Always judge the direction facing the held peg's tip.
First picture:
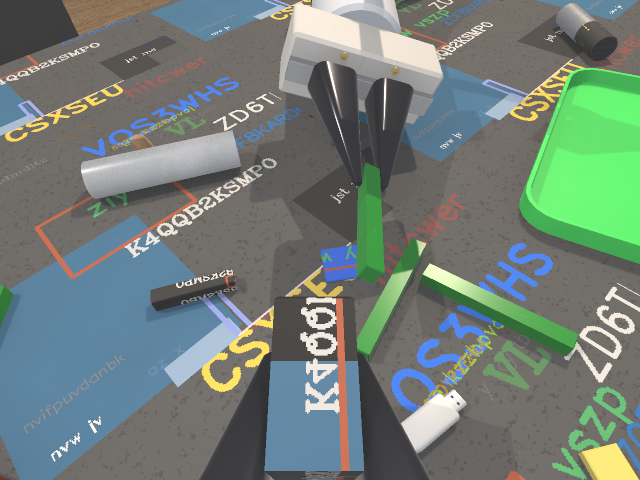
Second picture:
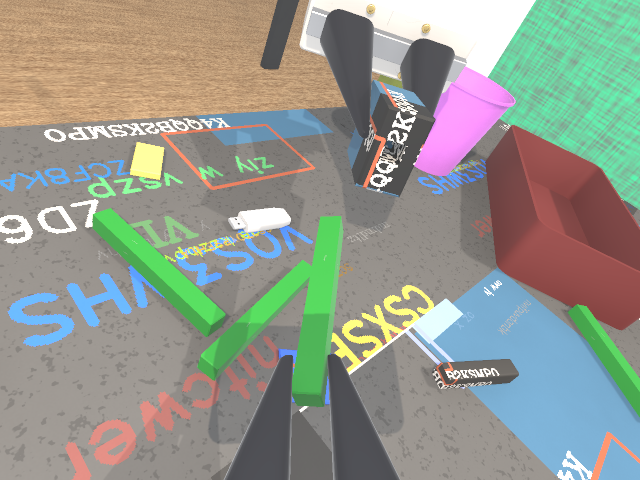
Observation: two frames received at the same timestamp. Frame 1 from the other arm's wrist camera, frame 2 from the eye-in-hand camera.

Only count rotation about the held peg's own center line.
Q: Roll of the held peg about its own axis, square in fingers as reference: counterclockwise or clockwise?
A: clockwise

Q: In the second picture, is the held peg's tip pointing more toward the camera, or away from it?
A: away

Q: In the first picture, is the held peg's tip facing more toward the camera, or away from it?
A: toward
